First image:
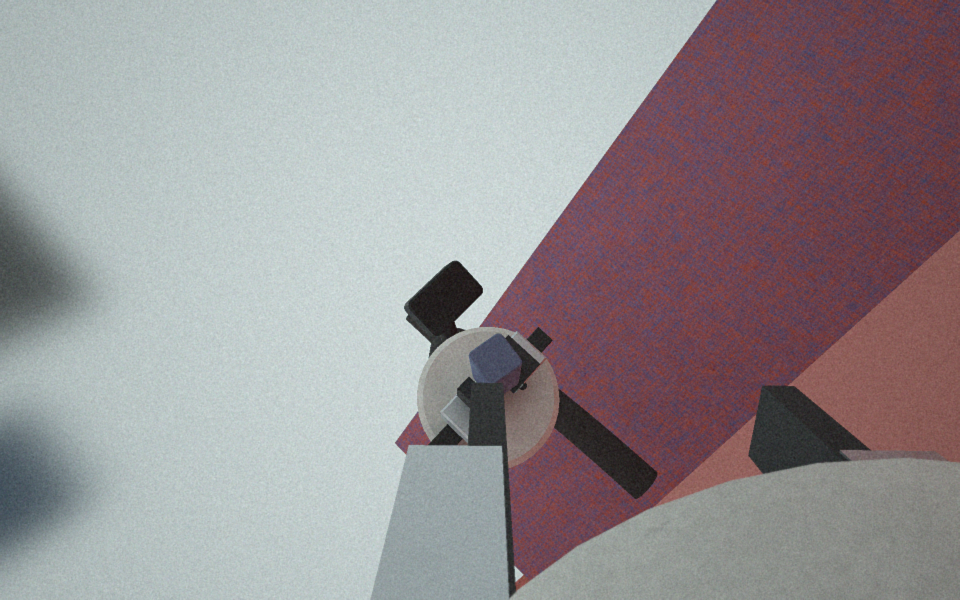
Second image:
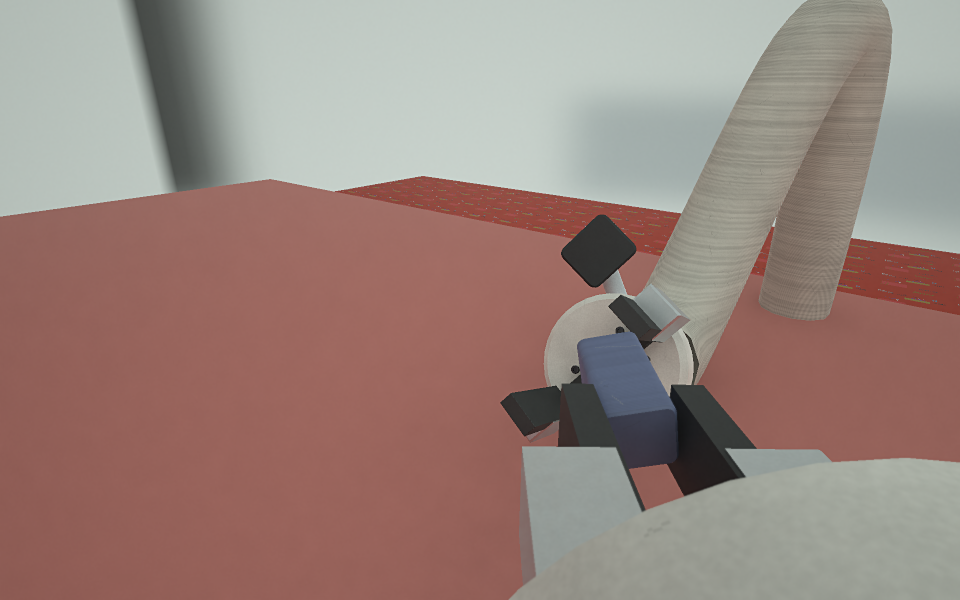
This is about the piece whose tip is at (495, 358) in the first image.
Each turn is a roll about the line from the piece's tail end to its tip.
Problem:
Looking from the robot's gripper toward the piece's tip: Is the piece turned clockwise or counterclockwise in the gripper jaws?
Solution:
counterclockwise
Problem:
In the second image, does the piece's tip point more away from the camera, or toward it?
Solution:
away
